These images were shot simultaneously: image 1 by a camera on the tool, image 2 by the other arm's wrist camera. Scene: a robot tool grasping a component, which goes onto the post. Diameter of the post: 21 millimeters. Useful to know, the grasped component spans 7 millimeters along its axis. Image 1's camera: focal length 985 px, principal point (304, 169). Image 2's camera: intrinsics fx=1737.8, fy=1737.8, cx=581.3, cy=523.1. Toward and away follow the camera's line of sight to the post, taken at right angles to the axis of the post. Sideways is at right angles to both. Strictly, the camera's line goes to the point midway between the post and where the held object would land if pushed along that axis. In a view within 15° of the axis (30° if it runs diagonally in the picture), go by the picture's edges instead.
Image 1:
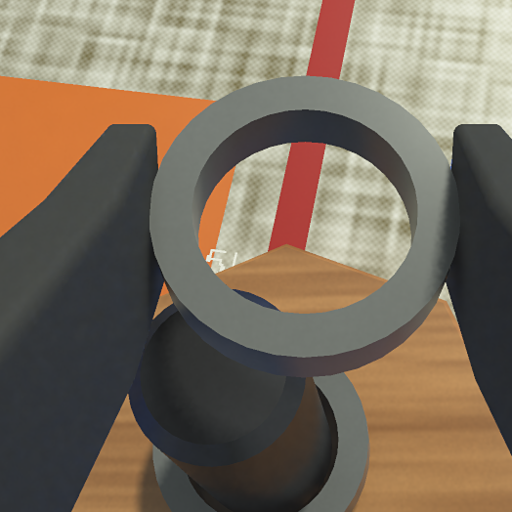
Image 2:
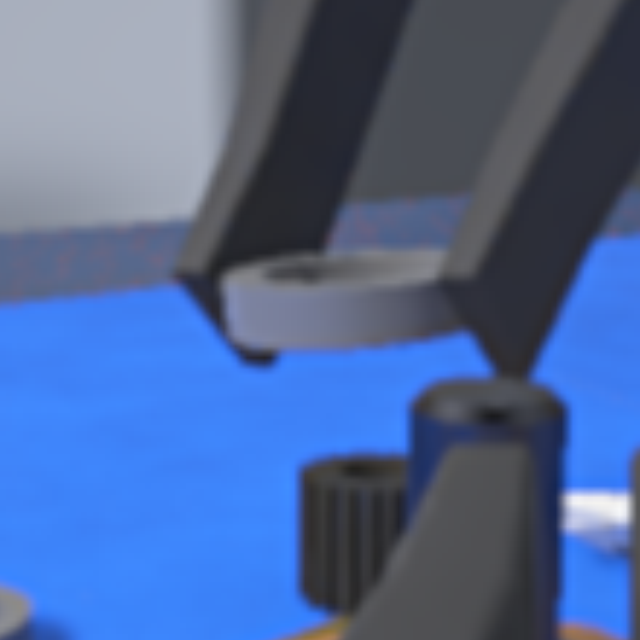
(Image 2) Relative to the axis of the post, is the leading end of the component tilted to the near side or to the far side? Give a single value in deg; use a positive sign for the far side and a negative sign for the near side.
-2
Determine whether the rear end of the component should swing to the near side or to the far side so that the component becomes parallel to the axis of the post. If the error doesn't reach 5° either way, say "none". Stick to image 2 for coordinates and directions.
none
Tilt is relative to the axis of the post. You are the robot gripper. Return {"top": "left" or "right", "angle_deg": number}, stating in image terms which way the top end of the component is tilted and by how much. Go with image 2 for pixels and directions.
{"top": "left", "angle_deg": 5}
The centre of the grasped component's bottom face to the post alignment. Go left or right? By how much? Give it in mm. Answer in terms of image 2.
Right, 16.1 mm
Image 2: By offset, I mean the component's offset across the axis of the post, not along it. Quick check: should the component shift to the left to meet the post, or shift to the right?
It should shift to the right.
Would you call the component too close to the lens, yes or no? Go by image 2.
Yes
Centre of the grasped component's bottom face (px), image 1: (304, 234)
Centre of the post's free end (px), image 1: (213, 369)
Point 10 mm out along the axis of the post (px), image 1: (196, 343)
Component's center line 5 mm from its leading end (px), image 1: (304, 215)
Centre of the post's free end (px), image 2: (489, 389)
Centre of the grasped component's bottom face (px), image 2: (363, 326)
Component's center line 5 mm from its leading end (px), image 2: (359, 286)
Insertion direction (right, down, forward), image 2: [-0.04, 0.95, 0.31]
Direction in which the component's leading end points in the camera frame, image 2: [0.05, 0.96, 0.28]
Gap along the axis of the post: 8.9 mm
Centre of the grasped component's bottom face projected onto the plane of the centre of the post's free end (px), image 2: (363, 396)
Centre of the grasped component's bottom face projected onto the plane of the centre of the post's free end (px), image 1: (311, 264)
